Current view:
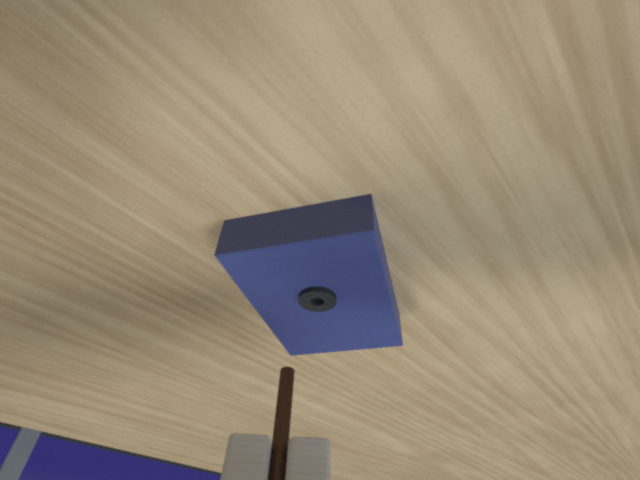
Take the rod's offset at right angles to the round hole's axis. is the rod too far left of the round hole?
yes

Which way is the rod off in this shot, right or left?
It's off to the left.

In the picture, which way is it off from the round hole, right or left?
left

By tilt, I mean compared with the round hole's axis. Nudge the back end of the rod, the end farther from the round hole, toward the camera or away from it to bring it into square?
Away from it

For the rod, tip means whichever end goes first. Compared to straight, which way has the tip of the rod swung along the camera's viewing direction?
Away from the camera

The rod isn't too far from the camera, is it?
Yes, it is.

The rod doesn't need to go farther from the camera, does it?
No, it doesn't.

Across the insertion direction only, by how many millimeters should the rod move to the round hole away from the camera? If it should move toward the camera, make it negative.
-3.6 mm
